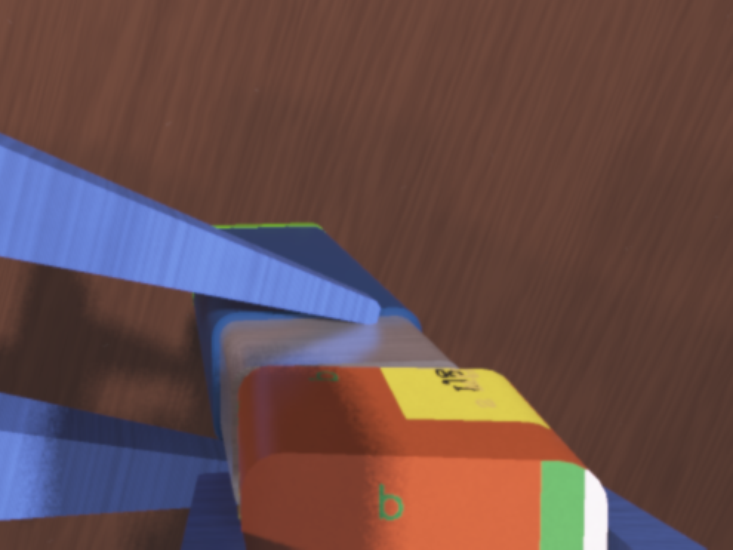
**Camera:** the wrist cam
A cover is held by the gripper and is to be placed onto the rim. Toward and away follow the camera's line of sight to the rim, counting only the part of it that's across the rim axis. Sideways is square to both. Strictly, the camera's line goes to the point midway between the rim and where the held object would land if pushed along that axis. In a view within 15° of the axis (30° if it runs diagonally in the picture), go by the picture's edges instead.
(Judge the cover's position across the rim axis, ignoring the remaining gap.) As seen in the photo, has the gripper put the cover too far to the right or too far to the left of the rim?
It has put it too far to the right.
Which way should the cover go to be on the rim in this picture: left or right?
left
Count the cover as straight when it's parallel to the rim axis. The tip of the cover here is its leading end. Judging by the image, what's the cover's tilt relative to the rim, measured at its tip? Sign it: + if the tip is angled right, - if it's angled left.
6°
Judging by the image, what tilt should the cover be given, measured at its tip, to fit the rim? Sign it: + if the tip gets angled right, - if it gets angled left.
-6°
